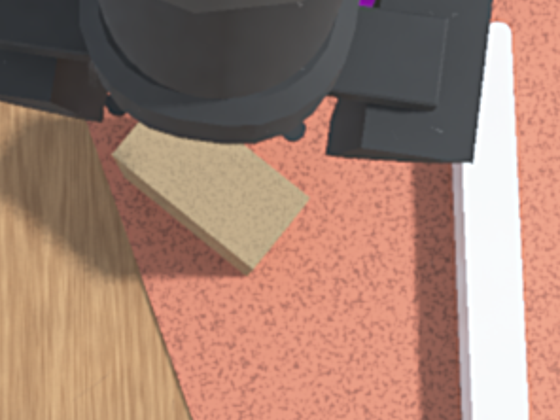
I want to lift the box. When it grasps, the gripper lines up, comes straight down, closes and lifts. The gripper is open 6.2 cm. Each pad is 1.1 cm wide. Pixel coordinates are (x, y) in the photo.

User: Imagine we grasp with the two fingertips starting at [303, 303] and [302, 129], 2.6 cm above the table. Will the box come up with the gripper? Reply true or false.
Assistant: false
